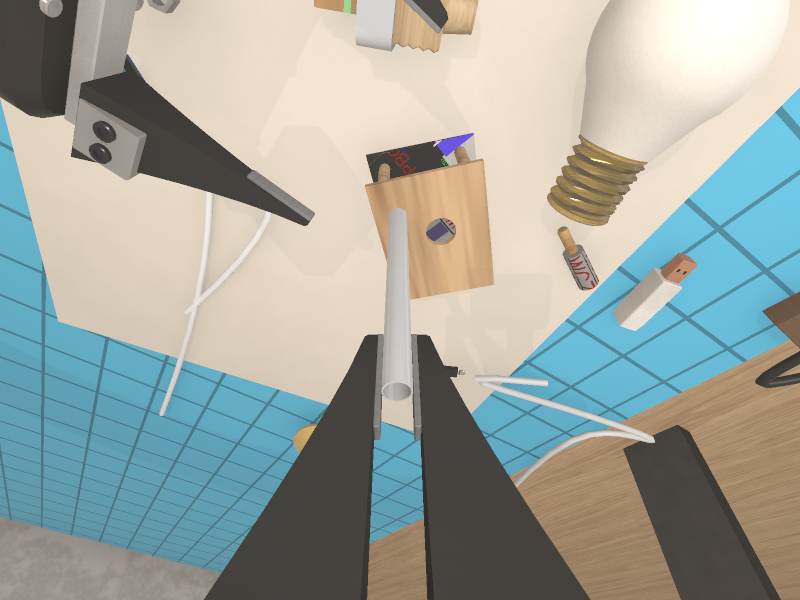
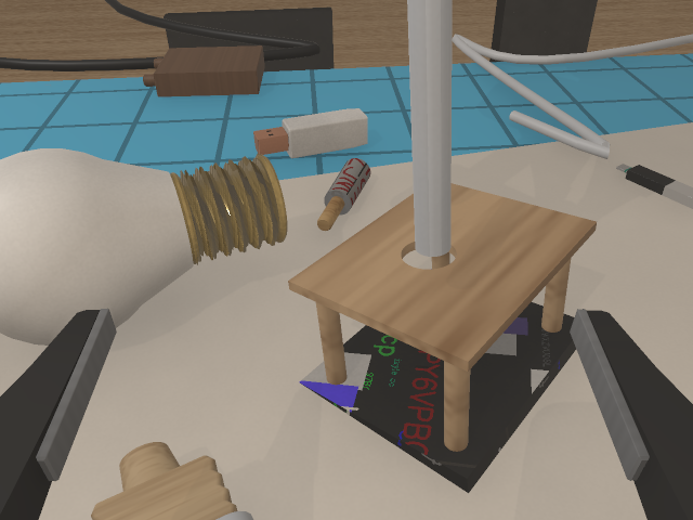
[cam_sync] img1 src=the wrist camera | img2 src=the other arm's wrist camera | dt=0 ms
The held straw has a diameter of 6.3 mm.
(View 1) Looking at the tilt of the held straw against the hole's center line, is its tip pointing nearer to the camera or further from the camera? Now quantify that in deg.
0°
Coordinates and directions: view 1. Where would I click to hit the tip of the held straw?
(398, 216)
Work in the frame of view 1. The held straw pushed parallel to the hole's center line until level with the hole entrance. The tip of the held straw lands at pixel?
(398, 196)
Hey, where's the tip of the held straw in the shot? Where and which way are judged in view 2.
(432, 247)
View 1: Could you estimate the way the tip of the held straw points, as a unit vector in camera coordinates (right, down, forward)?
[0.00, -0.63, 0.78]
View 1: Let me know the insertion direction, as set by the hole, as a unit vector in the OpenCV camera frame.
[0.00, -0.63, 0.77]
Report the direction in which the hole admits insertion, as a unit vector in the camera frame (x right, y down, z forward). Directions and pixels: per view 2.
[0.09, 0.83, 0.55]
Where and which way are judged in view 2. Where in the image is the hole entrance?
(428, 253)
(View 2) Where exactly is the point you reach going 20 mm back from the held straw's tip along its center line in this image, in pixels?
(431, 141)
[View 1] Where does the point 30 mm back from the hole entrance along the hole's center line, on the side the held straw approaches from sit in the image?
(448, 274)
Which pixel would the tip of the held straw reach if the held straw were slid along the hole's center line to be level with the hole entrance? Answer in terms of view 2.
(433, 319)
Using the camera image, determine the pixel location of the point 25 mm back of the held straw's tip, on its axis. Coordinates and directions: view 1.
(397, 253)
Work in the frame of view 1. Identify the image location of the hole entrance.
(441, 231)
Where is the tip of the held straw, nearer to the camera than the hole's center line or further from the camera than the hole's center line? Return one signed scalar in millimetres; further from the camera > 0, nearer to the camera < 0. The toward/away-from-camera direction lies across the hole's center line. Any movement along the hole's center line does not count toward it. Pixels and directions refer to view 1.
-17.4
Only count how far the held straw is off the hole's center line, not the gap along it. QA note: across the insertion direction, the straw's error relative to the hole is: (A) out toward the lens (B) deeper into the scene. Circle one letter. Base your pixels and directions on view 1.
A
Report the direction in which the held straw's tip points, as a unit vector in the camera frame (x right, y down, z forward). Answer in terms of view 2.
[0.09, 0.83, 0.55]
